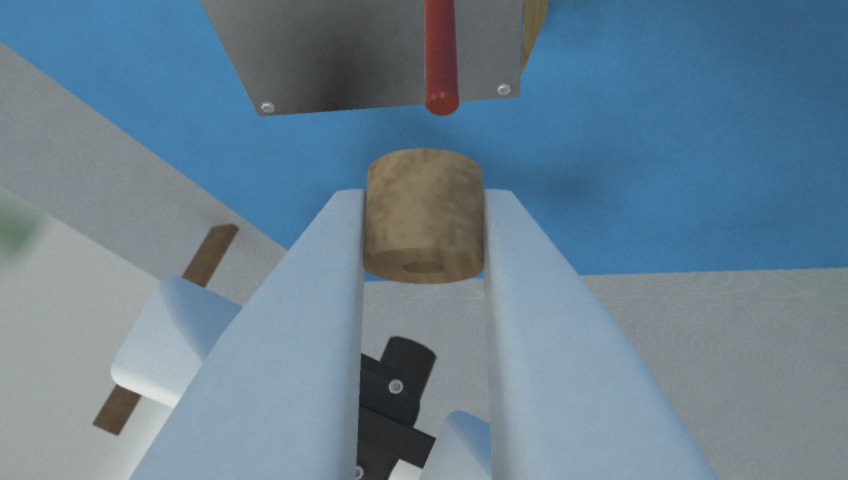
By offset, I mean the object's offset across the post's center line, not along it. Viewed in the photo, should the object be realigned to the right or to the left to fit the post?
Right
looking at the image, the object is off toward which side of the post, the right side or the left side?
the left side
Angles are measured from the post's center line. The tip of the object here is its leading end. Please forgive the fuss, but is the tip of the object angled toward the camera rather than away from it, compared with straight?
Yes
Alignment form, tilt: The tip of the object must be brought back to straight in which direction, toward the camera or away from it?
The tip must be brought back 9° away from the camera.
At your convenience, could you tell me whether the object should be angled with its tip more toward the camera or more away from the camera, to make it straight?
Away
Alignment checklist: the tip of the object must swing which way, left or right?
left
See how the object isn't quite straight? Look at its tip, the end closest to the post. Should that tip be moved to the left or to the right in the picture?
Left
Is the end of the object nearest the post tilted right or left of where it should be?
right
